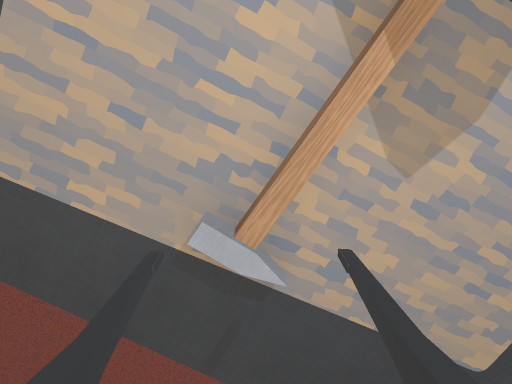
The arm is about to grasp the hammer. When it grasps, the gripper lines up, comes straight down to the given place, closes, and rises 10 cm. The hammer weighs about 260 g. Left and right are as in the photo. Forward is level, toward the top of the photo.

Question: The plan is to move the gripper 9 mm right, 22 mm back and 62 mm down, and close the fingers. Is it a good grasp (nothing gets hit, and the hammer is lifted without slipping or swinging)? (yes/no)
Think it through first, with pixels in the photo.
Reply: Open fingertips: (201, 237) and (323, 236)
Their height above the table: 9 mm
Way in: a finger hits the hammer at (198, 247).
Answer: no

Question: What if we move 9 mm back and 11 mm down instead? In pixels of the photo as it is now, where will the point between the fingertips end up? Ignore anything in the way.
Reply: (251, 256)

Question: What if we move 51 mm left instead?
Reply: (157, 253)

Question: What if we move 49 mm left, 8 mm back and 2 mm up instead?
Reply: (161, 268)

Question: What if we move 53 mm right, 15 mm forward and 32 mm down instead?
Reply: (334, 205)

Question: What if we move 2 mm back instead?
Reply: (251, 255)

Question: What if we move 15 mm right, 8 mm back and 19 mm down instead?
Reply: (275, 248)

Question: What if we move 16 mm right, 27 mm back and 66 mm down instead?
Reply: (271, 240)
